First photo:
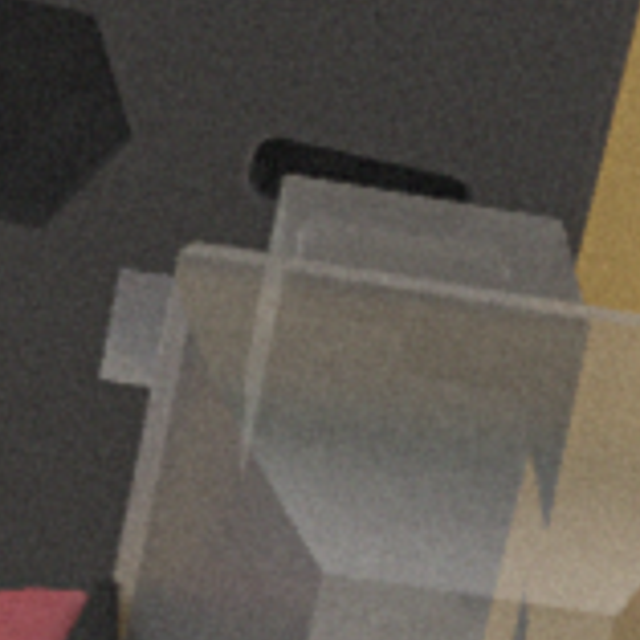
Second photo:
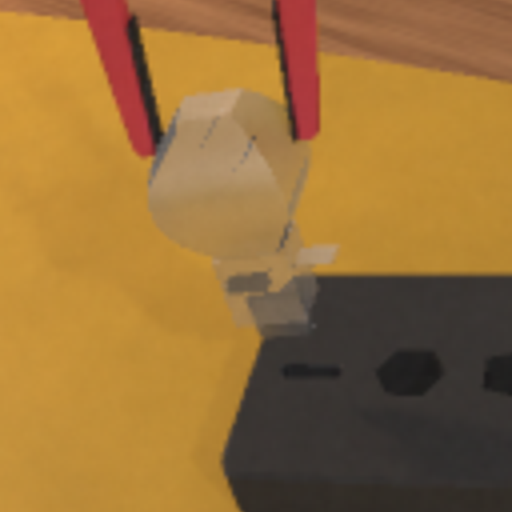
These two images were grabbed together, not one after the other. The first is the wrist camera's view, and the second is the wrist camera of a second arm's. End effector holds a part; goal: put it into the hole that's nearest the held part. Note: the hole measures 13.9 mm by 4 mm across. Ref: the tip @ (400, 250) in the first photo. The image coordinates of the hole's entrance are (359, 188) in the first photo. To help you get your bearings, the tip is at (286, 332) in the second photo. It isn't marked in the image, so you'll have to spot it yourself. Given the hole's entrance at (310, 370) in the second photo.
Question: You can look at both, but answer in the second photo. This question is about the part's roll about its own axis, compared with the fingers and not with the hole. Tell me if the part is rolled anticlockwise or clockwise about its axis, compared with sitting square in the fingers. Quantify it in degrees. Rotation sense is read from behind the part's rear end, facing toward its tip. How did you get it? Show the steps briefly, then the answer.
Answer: Across its tip, its midline runs from (261, 334) to (312, 330)
Square in the fingers, that would run from (261, 337) to (312, 327)
So it's rolled about 10° clockwise
Answer: clockwise, 10°
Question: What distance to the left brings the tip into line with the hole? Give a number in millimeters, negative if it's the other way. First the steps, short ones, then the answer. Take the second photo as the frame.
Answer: Tip at (286, 332), hole at (310, 370)
Gap along the axis ≈ 11.5 mm
Pushed straight in, it lands at (297, 370)
Its miss has a component of 12.8 px to the left
Scale that way ≈ 4.54 px/mm
Offset = 12.8 / 4.54 = 2.8 mm
Answer: -2.8
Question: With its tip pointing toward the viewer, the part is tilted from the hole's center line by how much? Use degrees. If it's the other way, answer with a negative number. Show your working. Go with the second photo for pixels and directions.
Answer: If it were straight, the part would be seen about 49° from end-on
It's seen about 52° from end-on
Its rear end leans 52 - 49 = 3° away from the viewer, so its tip points toward the viewer
Answer: 3
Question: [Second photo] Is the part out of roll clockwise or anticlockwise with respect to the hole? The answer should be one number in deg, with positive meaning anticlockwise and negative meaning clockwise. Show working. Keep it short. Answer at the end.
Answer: Across its tip, its midline runs from (261, 334) to (312, 330)
Matched to the hole, that would run from (262, 333) to (312, 331)
So it's rolled about 2° anticlockwise
Answer: 2
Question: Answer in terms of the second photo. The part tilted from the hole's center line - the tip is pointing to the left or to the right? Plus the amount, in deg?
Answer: right, 3°
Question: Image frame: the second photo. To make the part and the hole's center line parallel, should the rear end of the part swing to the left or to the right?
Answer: right
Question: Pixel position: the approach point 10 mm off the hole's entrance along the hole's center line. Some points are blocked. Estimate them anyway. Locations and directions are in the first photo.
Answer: (350, 233)
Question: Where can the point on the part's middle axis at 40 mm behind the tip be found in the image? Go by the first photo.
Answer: (428, 532)
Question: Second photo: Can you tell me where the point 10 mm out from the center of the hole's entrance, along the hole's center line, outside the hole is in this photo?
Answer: (301, 337)
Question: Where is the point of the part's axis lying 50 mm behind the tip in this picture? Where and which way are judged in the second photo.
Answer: (217, 136)
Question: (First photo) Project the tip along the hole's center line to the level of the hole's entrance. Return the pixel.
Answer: (407, 197)
